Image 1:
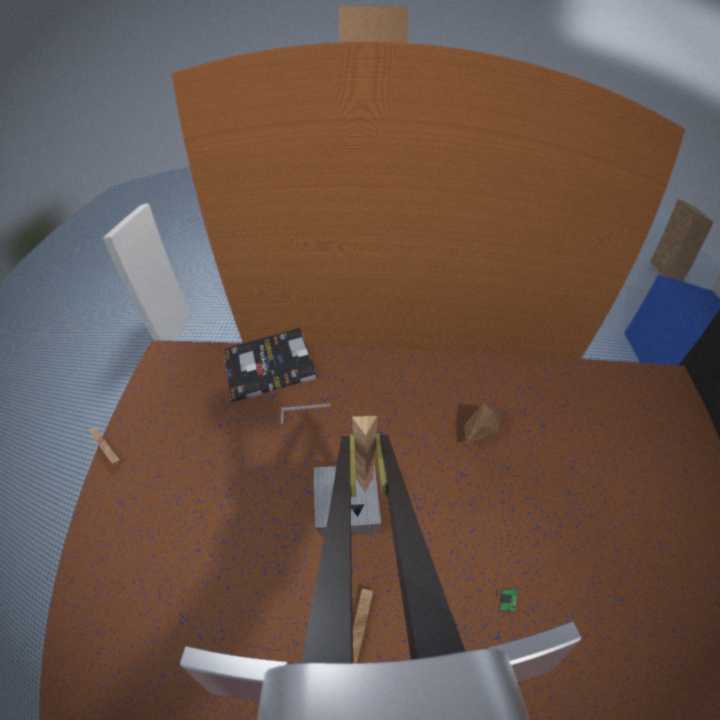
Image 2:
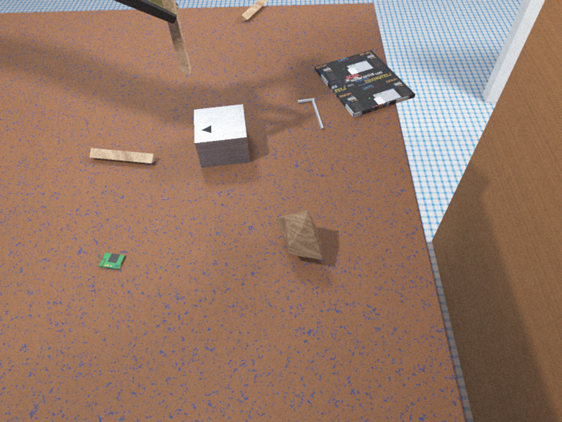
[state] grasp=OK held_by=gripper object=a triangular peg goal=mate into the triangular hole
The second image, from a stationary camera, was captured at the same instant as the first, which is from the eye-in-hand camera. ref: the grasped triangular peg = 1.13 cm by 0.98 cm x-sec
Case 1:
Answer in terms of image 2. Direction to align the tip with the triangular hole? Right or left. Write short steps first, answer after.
Tip at (187, 71), triangular hole at (207, 129)
Gap along the axis ≈ 78.9 mm
Pushed straight in, it lands at (202, 133)
Its miss has a component of 6.1 px left
Scale that way ≈ 0.91 px/mm
Offset = 6.1 / 0.91 = 6.7 mm
Answer: Right
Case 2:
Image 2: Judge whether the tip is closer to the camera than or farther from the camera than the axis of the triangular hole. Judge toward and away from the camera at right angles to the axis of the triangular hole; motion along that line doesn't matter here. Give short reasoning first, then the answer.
Image 2: tip at (187, 71), triangular hole at (207, 129)
Image 1: tip at (364, 483), triangular hole at (357, 508)
Let g be the gap along the axis, d the offset away from image 2's camera, and s the offset to the right in image 2
s ≈ -6.7 mm
In image 2 it looks 56.2 mm out along the axis: 0.75 g + 0.66 d + 0.01 s = 56.2
In image 1 it looks 5.9 mm across the axis (right is positive): -0.99 d - 0.15 s = 5.9
Solving: g = 79.4 mm, d = -4.9 mm
Answer: Closer
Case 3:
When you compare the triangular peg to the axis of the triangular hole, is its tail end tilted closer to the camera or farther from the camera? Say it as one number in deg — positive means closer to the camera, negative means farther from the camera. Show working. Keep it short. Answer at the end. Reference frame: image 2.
If it were straight, the triangular peg would be seen about 56° from end-on
It's seen about 56° from end-on
Its tail end leans 56 - 56 = 0°
Answer: 0
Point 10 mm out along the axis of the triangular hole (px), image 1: (356, 505)
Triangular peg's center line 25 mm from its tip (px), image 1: (364, 468)
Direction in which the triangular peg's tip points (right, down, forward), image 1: [0.01, 0.65, 0.76]
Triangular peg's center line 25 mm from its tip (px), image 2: (181, 47)
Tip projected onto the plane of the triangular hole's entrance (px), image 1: (364, 514)
